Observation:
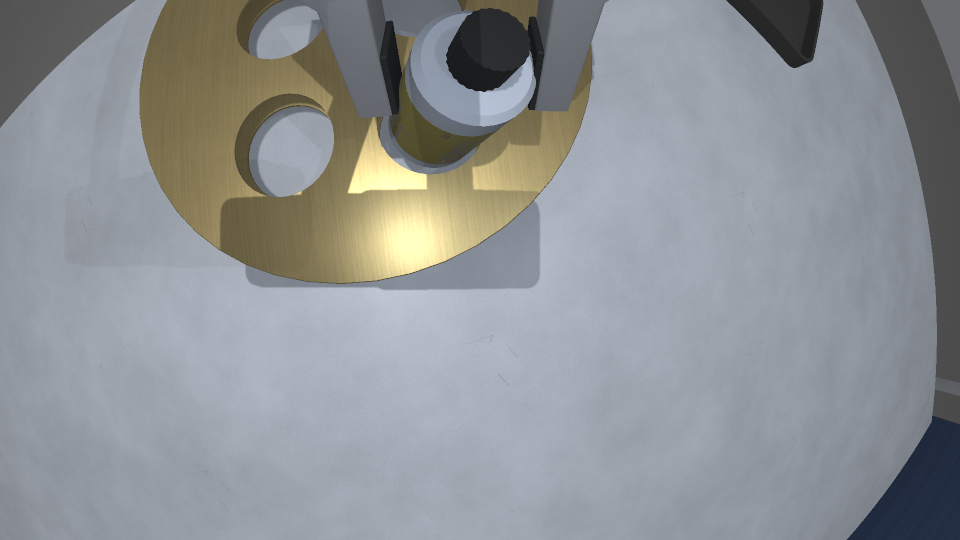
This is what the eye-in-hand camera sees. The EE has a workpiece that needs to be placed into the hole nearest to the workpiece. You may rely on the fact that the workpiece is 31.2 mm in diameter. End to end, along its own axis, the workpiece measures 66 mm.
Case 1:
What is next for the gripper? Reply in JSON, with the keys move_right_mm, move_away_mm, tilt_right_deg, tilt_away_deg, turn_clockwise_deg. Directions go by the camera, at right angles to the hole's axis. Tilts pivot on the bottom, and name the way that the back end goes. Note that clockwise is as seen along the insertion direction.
{"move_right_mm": -0.5, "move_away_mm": 4.0, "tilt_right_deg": -9, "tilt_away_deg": -1, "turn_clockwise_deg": 0}
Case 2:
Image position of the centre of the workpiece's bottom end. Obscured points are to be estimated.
(431, 126)
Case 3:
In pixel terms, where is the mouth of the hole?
(431, 121)
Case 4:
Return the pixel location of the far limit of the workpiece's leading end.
(437, 91)
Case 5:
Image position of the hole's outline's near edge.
(423, 173)
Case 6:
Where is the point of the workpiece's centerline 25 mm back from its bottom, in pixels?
(448, 102)
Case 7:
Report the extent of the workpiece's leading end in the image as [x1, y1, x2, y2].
[393, 91, 468, 163]
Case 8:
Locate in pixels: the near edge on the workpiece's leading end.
(426, 162)
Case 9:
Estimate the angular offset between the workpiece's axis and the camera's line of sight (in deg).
20
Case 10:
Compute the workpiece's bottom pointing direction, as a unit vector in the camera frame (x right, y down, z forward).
[-0.31, -0.04, 0.95]
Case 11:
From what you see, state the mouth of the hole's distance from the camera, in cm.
15.7 cm
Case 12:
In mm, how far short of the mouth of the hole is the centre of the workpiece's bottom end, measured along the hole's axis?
7 mm
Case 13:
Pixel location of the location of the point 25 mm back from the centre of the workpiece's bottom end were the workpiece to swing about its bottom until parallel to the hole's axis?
(435, 102)
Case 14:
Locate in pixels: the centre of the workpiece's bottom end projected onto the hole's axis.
(432, 115)
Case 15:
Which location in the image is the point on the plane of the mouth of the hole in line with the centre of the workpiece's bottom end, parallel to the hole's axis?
(431, 131)
